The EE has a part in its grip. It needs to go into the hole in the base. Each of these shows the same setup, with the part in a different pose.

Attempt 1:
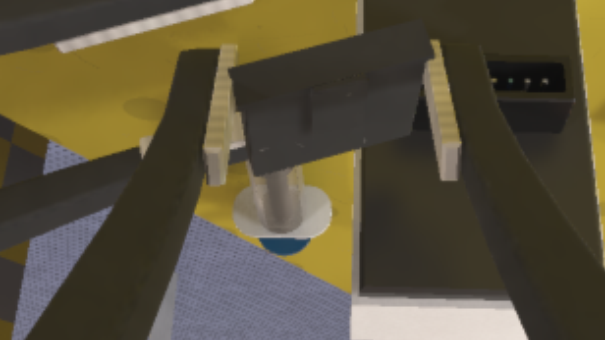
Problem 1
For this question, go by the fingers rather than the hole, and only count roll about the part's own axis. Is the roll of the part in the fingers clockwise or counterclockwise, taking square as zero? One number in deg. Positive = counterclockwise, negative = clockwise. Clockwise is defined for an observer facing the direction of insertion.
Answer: 16
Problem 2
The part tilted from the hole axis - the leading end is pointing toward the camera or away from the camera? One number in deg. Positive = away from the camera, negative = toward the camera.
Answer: 3
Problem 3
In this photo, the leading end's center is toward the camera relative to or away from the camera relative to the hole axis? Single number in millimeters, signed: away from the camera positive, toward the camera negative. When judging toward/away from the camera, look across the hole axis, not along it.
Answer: -18.6
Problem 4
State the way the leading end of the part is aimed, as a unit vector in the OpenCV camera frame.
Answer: [-0.02, 0.45, 0.90]

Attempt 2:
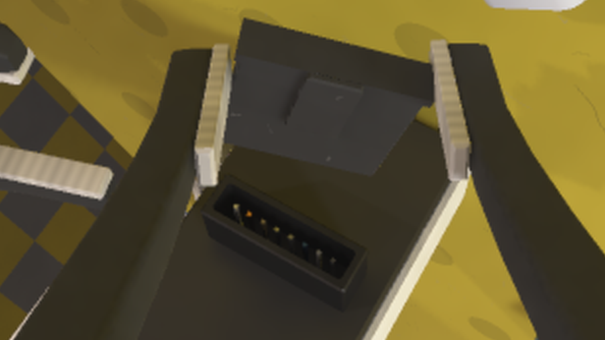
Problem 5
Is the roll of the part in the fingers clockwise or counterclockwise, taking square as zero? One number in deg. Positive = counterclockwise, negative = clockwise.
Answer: -9
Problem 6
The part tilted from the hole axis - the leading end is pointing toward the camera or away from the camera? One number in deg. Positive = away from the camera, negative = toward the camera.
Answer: 3
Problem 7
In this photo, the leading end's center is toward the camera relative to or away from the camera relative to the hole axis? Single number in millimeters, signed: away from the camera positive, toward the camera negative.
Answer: 5.3
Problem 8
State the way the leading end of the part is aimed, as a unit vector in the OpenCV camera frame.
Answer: [-0.24, 0.47, 0.85]

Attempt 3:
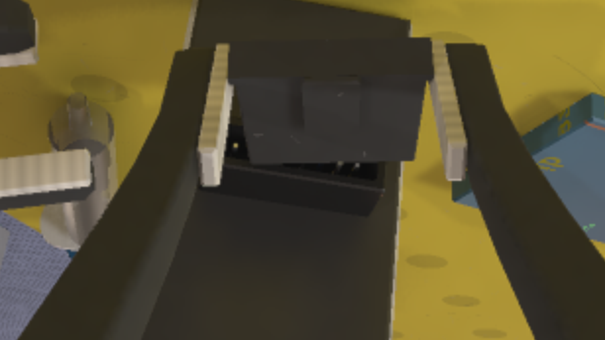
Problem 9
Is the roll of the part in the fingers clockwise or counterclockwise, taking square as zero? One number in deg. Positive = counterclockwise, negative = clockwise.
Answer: 0
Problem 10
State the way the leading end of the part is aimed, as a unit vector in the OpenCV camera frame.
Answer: [0.01, 0.50, 0.87]

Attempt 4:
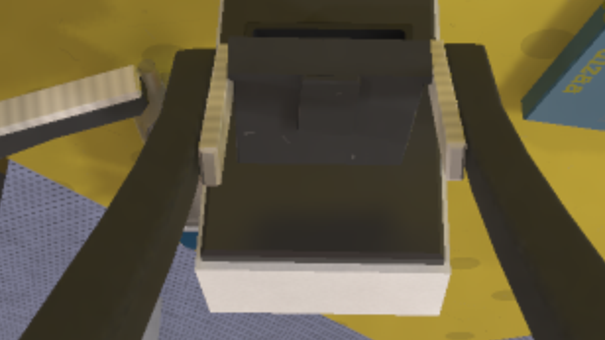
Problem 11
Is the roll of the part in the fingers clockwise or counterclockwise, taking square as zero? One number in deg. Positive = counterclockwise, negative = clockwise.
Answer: 0
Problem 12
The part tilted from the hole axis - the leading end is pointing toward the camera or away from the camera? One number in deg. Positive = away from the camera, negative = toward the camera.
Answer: 0
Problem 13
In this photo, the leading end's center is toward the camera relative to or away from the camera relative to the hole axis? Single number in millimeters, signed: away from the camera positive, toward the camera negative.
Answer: -23.0
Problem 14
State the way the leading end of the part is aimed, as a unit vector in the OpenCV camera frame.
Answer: [-0.06, 0.51, 0.86]

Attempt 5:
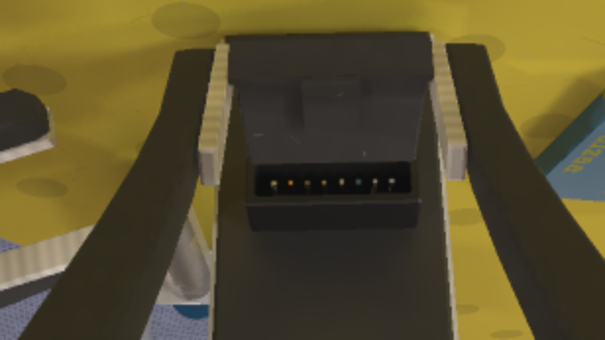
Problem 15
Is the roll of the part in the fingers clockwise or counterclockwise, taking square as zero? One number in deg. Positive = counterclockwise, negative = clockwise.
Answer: 0
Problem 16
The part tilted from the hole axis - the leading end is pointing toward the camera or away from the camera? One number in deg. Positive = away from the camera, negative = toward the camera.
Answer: 0
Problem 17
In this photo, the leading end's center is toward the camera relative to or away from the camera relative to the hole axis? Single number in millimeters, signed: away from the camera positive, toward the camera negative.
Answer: 0.0
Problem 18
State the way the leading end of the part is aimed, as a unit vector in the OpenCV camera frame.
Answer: [0.01, 0.50, 0.87]

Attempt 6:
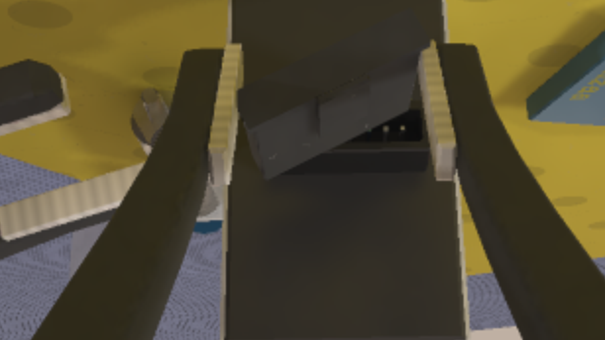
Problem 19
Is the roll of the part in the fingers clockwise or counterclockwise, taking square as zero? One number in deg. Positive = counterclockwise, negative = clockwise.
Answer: 26
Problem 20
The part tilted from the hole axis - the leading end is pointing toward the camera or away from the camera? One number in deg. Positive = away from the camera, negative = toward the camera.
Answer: 2
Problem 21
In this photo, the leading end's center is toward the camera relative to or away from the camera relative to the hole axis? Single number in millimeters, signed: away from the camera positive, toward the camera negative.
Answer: -3.9
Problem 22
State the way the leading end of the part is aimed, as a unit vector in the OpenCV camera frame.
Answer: [0.00, 0.36, 0.93]

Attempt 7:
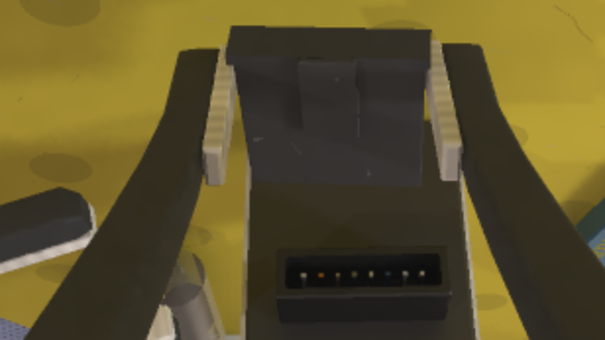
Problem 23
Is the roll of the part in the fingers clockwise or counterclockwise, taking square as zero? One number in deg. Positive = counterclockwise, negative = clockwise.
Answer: -5
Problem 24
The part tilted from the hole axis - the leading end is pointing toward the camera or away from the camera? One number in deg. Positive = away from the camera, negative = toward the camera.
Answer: -10
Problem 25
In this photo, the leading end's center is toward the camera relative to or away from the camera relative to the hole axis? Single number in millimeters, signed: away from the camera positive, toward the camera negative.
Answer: 7.0
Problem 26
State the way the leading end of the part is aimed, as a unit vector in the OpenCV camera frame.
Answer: [0.04, 0.69, 0.72]

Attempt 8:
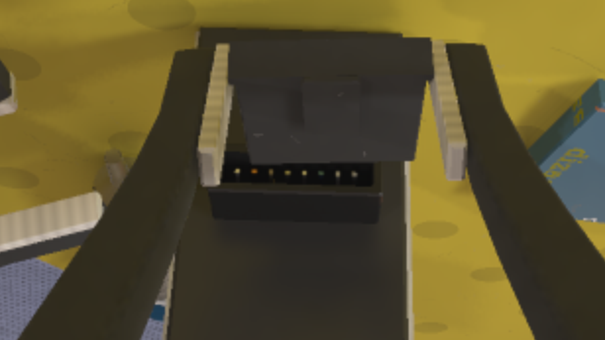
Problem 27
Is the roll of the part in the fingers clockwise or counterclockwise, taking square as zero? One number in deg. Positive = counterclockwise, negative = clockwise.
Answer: 0
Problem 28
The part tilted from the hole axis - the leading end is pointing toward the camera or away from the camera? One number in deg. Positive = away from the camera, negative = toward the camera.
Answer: 2
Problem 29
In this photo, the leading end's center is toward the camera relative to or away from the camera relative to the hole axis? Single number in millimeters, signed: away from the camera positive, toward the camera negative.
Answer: -2.4
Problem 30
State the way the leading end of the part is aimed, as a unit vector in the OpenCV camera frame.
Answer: [0.01, 0.50, 0.87]
